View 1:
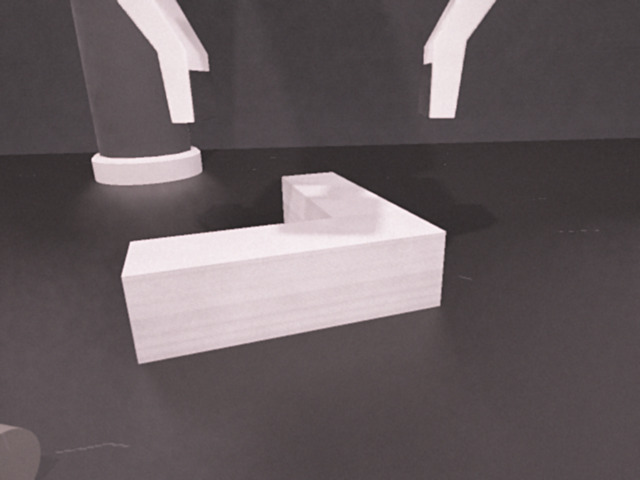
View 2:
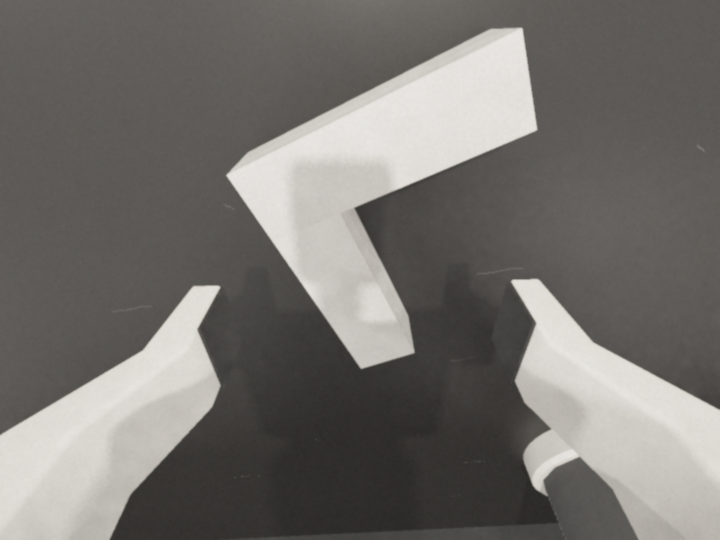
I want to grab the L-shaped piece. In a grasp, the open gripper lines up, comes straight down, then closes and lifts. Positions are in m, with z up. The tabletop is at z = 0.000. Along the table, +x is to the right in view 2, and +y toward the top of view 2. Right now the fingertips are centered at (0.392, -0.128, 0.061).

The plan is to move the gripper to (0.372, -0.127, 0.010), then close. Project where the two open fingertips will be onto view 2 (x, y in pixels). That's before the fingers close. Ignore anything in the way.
(223, 233) and (413, 229)

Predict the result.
It's held firmly, and lifts cleanly.

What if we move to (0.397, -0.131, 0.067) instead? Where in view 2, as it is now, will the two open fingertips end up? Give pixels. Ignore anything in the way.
(248, 336) and (522, 331)

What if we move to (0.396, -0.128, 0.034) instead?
(267, 265) and (484, 261)

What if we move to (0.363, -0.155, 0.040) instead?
(191, 328) and (392, 324)

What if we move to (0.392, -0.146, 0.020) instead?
(270, 282) and (457, 278)

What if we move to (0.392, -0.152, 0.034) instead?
(265, 312) and (462, 309)

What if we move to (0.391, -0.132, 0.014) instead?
(267, 247) and (456, 243)

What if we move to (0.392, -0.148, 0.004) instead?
(279, 265) and (448, 261)

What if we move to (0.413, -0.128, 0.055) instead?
(304, 303) and (558, 298)
